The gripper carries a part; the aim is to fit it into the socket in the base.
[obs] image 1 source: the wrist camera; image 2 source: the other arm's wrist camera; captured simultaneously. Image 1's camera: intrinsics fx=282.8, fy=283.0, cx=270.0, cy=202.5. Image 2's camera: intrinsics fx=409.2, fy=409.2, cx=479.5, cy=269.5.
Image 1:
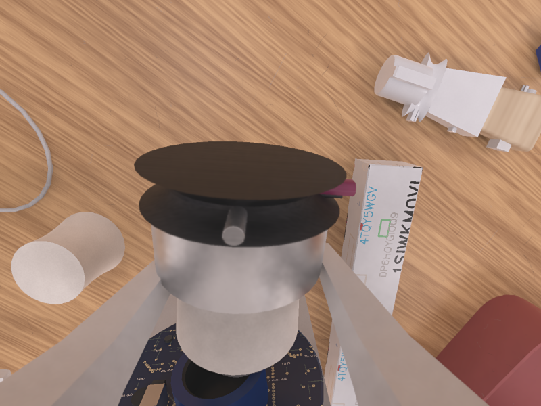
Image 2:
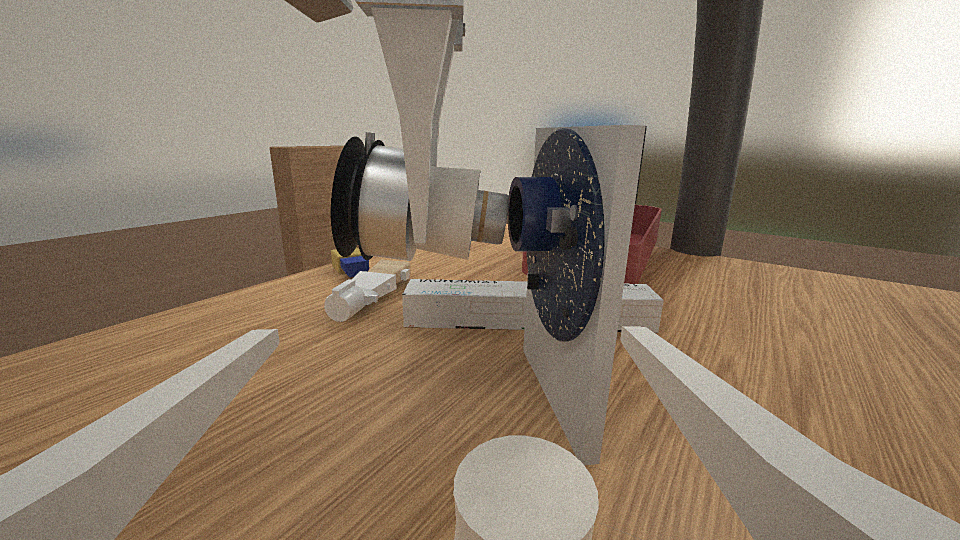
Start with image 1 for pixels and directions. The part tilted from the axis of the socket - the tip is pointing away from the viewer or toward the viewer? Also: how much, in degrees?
Away, 9 deg
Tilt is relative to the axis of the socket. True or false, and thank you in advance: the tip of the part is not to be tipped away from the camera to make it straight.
True
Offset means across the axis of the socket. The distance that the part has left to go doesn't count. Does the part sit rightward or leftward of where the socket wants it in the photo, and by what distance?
Rightward, 8 mm
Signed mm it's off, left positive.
-8 mm
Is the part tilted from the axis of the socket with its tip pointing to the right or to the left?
Left
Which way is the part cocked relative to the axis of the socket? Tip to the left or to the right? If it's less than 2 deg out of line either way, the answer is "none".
Left
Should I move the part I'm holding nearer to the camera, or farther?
I should move it nearer.
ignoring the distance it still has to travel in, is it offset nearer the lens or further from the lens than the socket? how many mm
further from the lens, 2 mm
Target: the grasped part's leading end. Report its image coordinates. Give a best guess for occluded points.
x=237, y=348
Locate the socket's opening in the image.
x=218, y=365
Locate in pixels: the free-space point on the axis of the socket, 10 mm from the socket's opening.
x=214, y=343
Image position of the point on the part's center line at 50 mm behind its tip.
x=241, y=236
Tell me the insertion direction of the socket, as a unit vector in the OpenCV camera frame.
[0.11, 0.96, 0.28]
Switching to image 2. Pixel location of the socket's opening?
x=515, y=214
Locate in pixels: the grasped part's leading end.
x=505, y=219
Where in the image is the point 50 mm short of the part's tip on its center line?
x=403, y=205
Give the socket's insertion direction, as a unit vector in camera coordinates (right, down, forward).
[0.99, -0.03, 0.15]
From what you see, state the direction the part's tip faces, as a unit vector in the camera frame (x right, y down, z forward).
[0.99, 0.14, 0.02]
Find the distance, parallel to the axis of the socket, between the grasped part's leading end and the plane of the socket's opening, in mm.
3 mm
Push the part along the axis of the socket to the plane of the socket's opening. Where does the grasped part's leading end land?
x=511, y=219
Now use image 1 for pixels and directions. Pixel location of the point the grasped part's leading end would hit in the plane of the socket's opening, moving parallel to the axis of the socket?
x=238, y=355
